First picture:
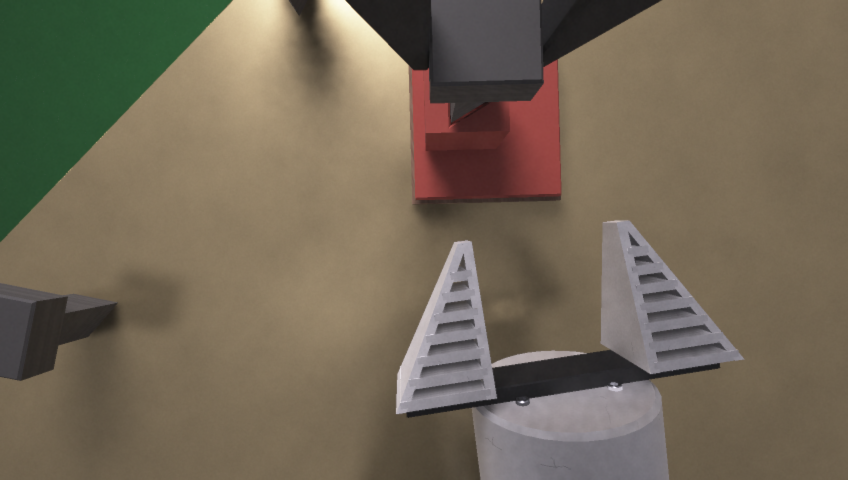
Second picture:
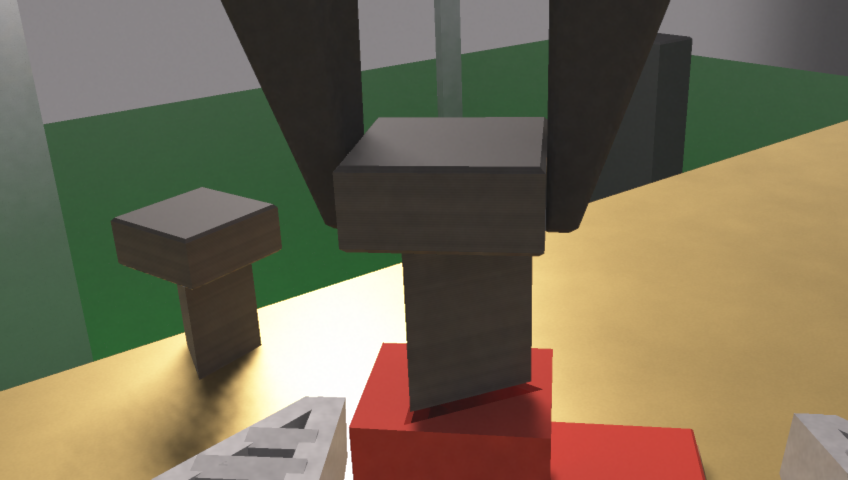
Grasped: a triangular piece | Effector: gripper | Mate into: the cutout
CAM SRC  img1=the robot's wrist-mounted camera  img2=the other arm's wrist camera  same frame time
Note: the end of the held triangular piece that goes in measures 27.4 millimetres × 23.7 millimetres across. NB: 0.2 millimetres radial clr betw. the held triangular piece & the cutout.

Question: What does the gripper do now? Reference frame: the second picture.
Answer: It's lined up and straight, so guide it straight in.
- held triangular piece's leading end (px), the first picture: [467, 93]
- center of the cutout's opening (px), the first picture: [466, 94]
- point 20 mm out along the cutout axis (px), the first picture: [472, 75]
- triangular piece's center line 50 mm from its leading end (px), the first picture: [484, 31]
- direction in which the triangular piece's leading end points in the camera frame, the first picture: [0.00, 0.00, 1.00]
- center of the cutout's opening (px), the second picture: [457, 385]
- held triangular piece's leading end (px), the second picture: [457, 378]
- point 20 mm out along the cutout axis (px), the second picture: [455, 301]
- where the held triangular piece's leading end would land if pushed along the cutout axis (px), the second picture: [457, 385]
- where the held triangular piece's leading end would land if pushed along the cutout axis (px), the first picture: [466, 94]
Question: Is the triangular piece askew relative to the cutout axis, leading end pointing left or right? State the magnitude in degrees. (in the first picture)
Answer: 0°
